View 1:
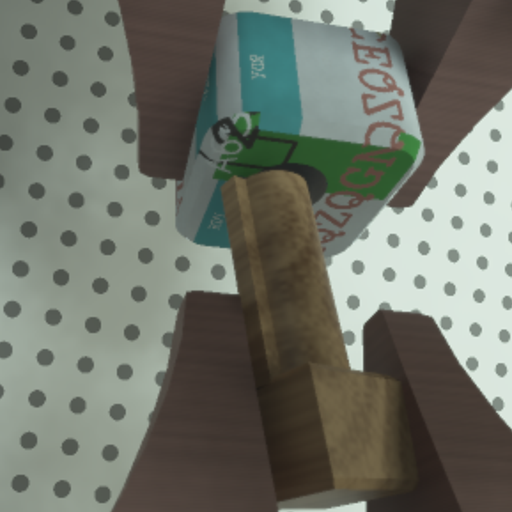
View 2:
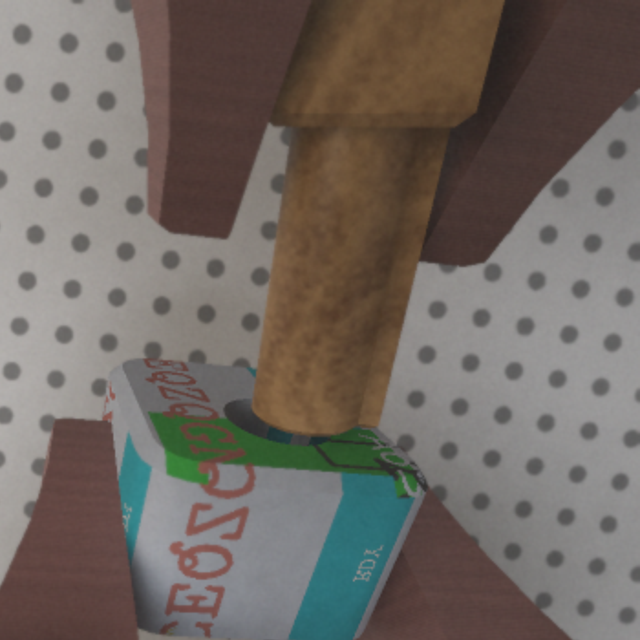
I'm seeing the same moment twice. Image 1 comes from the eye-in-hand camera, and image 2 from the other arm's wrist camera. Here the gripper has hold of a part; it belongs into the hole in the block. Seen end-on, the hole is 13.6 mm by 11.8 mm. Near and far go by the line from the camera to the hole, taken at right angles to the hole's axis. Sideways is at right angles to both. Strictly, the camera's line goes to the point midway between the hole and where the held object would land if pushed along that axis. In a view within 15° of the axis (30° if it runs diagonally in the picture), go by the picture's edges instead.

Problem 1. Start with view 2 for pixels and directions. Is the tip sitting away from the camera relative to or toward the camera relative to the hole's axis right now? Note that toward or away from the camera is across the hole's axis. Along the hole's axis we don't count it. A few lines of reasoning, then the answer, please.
View 2: tip at [303, 416], hole at [276, 420]
View 1: tip at [266, 191], hole at [285, 189]
Let g be the gap along the axis, d the offset away from view 2's camera, and s the offset to the right in view 2
s ≈ 2.6 mm
In view 2 it looks 1.2 mm out along the axis: 0.93 g + 0.37 d - 0.01 s = 1.2
In view 1 it looks -2.7 mm across the axis (right is positive): -0.78 d - 0.62 s = -2.7
Solving: g = 0.8 mm, d = 1.4 mm
Answer: away
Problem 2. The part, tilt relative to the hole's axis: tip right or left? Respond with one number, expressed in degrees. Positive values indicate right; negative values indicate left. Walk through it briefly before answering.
Tip at [303, 416]
30 mm back along its center line: [358, 116]
If it were straight, that would be at [400, 119]
The difference has a component of 41.5 px left
At about 11.78 px/mm, that's 41.5 / 11.78 = 3.5 mm
Its rear end leans asin(3.5 / 30) = 7° that way, so its tip points right
Answer: 7
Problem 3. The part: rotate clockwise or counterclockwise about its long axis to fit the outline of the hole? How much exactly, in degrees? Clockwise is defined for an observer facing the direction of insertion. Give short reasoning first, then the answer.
Across its tip, its midline runs from [248, 409] to [360, 424]
Matched to the hole, that would run from [251, 418] to [354, 415]
So it's rolled about 24° clockwise
Answer: counterclockwise, 24°
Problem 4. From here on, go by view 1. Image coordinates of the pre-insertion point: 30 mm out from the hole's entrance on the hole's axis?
[303, 386]
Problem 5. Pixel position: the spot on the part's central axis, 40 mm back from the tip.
[324, 475]
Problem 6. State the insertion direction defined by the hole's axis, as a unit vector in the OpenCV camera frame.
[0.03, -0.88, 0.47]
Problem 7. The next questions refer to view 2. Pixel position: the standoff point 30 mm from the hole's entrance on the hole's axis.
[367, 124]
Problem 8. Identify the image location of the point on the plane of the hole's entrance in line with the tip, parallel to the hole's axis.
[301, 422]
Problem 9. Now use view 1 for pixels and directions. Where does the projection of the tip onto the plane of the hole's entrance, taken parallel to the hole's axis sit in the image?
[266, 187]
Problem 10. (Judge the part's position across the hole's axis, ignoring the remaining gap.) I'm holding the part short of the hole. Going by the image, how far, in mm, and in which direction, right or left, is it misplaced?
2.7 mm, left
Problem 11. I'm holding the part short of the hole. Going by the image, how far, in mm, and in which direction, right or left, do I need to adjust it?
2.7 mm, right
